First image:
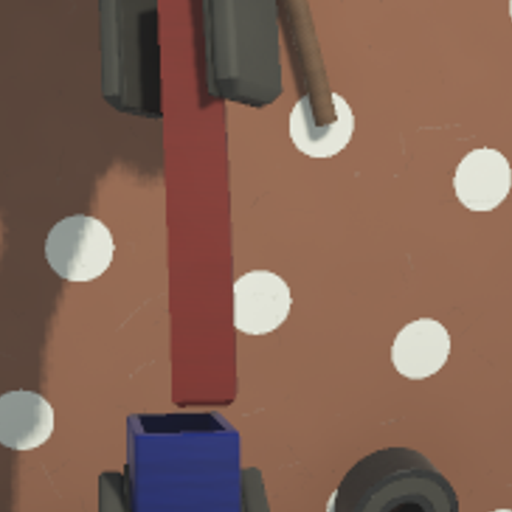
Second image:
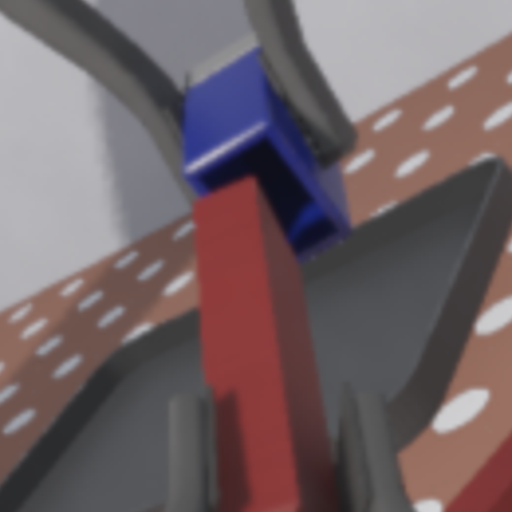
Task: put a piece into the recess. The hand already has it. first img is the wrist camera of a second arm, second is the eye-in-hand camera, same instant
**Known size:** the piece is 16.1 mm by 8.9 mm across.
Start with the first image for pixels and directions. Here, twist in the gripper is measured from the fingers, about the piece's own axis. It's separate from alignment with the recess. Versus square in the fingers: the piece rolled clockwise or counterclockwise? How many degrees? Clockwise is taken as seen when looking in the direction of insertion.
counterclockwise, 25°
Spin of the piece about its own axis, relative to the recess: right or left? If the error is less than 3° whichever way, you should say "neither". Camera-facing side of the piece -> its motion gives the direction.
left
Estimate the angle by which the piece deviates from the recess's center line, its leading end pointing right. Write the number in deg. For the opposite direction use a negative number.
1
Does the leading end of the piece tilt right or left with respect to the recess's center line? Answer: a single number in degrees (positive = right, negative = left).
1
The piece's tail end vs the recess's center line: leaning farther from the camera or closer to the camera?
farther
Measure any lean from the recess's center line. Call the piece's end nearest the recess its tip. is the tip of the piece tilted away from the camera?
no
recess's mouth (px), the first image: (179, 422)
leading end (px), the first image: (206, 402)
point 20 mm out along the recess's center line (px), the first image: (177, 288)
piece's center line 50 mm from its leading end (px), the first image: (194, 73)
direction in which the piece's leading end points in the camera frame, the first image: [0.02, 0.98, -0.21]
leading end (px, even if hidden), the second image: (246, 230)
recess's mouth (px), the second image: (269, 204)
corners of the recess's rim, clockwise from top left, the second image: (196, 176), (266, 134), (339, 231), (271, 270)
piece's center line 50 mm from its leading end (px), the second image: (277, 478)
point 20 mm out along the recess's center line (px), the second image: (276, 282)
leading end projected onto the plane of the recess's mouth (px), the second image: (245, 220)
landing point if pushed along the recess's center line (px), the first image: (206, 421)
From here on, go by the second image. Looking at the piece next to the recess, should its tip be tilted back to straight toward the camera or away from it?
Its tip should be tilted back away from the camera.
